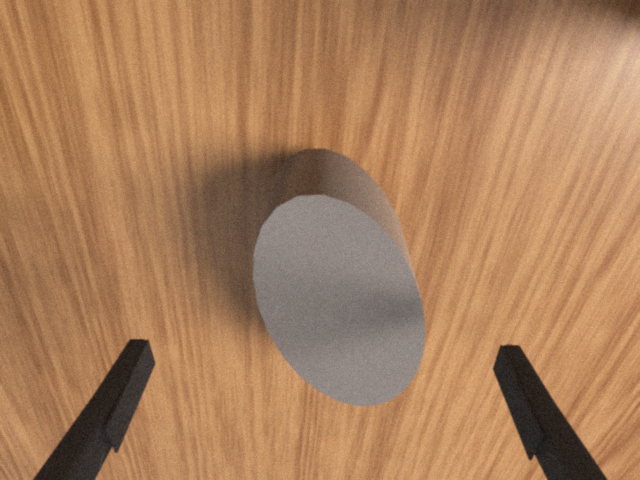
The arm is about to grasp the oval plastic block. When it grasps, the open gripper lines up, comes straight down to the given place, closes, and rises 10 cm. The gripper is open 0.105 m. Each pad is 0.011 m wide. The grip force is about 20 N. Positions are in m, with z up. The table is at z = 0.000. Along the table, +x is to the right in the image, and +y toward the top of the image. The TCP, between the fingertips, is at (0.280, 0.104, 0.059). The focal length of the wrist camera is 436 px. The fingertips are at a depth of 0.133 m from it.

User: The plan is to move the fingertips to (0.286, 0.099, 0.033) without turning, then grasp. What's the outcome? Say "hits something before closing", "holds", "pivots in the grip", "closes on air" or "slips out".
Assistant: holds
